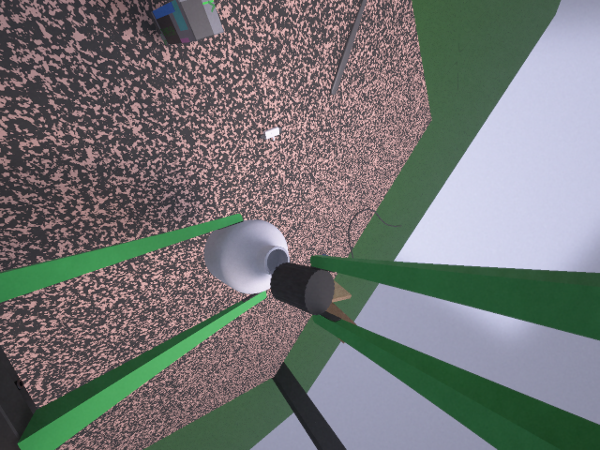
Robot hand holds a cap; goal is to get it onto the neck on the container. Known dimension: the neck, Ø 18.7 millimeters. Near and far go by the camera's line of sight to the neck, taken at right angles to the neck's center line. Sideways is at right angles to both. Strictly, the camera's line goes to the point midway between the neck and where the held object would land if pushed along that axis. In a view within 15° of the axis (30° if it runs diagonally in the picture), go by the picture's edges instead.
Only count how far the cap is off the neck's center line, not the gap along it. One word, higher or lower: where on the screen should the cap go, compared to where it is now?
higher

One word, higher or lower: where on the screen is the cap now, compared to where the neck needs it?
lower

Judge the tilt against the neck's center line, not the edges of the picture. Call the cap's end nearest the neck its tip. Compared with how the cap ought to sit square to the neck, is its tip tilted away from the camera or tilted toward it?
Toward it

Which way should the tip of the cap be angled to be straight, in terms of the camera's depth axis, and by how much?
Away from the camera, 6°

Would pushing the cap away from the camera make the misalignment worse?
Yes
